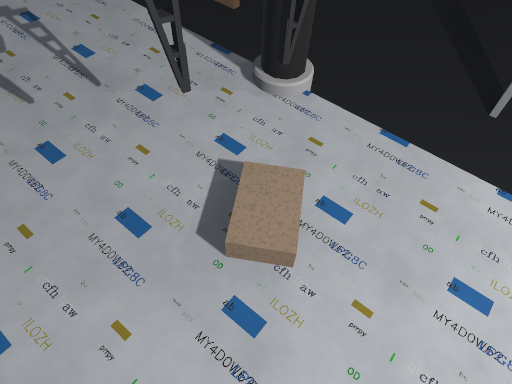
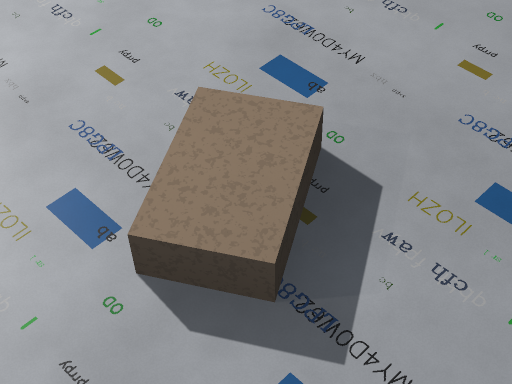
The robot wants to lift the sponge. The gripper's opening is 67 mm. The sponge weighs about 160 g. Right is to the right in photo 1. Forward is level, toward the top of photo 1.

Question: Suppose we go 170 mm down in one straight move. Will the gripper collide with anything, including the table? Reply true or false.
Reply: true
